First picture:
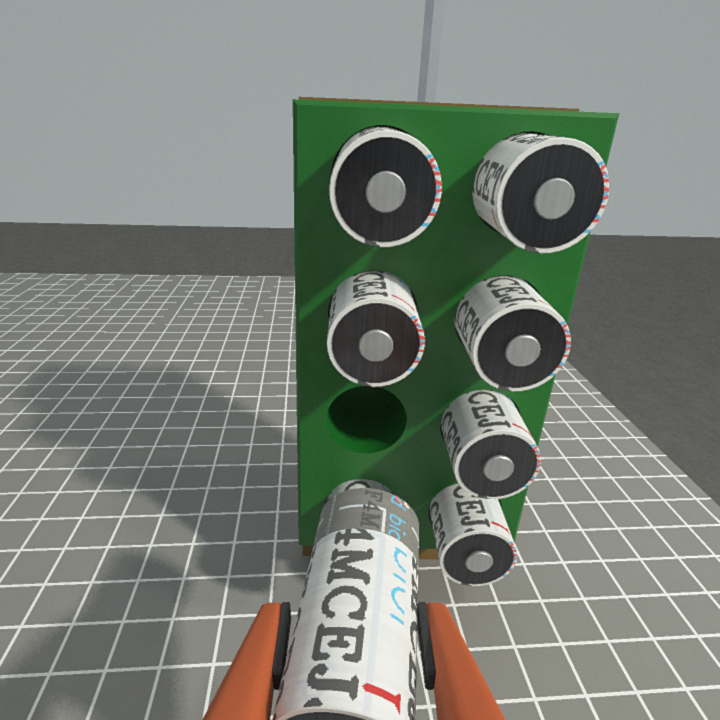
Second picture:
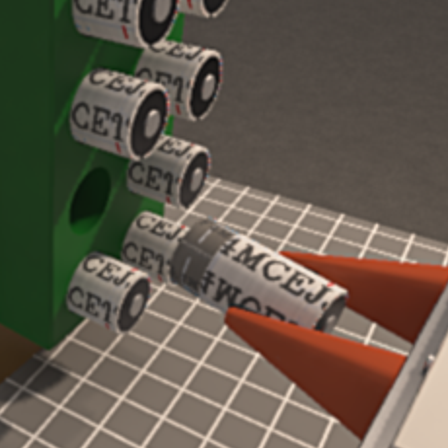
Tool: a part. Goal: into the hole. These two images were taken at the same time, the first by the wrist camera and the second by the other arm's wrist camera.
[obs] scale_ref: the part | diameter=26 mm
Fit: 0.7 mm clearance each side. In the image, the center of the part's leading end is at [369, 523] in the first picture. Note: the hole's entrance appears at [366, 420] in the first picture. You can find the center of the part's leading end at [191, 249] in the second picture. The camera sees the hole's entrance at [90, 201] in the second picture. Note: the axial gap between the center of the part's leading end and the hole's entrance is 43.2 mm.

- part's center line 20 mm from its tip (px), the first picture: [360, 592]
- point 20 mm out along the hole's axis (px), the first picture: [368, 457]
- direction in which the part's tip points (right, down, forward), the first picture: [0.13, -0.49, 0.86]
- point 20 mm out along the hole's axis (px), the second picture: [135, 219]
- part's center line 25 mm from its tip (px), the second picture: [254, 286]
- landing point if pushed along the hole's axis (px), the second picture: [90, 208]
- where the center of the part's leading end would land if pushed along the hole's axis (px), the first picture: [365, 428]

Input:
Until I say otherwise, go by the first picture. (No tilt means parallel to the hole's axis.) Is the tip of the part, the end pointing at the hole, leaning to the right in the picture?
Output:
Yes

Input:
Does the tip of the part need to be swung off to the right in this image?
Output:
No.

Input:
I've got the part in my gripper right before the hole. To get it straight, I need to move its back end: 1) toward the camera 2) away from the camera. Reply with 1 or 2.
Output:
1

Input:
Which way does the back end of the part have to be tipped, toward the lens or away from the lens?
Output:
Toward the lens

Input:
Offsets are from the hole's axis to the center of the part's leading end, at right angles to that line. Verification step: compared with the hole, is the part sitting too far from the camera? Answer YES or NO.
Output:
YES

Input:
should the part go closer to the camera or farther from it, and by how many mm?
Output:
closer to the camera, 3 mm

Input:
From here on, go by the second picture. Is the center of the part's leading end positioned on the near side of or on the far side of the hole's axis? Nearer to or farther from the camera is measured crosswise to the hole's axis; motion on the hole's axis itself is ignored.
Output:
far side

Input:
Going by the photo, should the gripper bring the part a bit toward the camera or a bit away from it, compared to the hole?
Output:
A bit toward the camera, 2 mm.

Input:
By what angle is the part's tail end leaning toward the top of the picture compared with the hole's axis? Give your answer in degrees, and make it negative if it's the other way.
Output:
-8

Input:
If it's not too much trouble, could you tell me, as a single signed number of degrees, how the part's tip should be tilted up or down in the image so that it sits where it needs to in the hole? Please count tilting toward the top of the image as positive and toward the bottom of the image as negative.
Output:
-8°

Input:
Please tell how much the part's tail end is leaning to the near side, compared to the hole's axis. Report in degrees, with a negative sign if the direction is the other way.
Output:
+3
